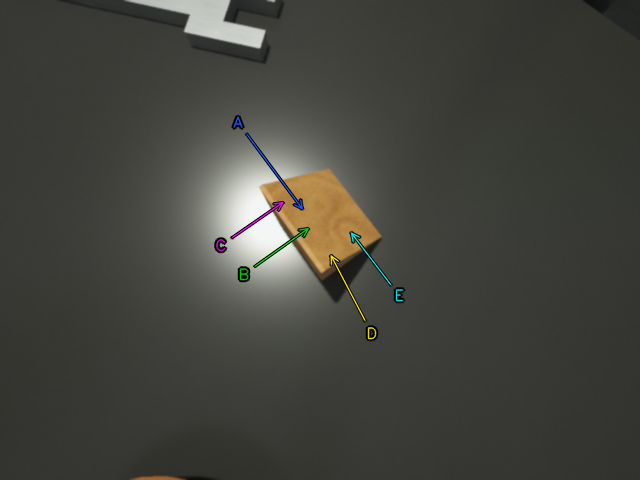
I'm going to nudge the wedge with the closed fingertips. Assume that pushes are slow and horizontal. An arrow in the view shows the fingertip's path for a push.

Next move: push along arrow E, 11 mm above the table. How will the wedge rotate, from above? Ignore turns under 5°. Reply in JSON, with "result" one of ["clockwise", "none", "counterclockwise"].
{"result": "counterclockwise"}

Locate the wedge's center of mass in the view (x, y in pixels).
[316, 224]
